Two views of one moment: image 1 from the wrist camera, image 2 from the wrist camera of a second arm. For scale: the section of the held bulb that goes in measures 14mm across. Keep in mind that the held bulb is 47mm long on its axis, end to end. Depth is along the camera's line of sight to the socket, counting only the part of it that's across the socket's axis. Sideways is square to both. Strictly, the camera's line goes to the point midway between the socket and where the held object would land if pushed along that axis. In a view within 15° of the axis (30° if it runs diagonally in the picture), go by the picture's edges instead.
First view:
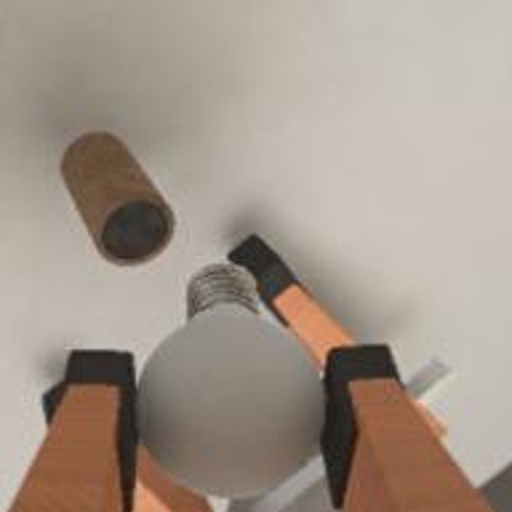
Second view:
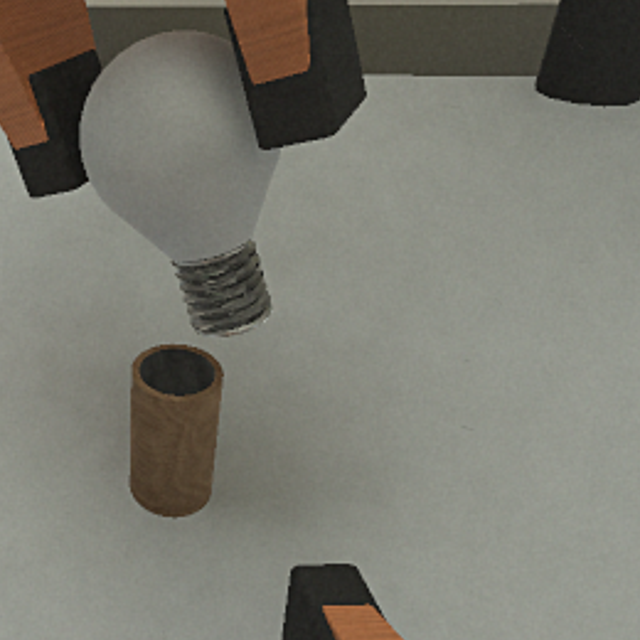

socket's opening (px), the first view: (135, 231)
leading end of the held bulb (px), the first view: (221, 290)
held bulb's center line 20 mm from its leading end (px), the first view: (226, 357)
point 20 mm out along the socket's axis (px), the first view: (168, 285)
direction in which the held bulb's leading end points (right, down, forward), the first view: [-0.01, -0.34, 0.94]
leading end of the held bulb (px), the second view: (232, 318)
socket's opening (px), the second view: (177, 371)
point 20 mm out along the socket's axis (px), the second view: (182, 283)
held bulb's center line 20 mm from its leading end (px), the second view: (200, 208)
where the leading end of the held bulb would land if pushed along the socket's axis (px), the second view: (223, 404)
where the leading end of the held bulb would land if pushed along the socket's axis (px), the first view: (186, 240)
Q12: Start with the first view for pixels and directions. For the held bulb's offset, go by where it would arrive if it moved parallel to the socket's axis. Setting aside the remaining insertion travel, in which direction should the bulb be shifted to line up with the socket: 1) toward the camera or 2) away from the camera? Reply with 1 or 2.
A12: 1
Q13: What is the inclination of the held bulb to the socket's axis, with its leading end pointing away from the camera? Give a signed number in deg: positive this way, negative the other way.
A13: 11
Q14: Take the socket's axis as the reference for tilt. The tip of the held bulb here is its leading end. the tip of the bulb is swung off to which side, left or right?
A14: right
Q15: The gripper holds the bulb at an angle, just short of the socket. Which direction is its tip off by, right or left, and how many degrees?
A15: Right, 18 degrees
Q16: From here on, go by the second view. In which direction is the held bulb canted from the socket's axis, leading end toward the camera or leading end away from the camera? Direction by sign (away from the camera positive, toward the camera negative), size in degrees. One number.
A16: -8
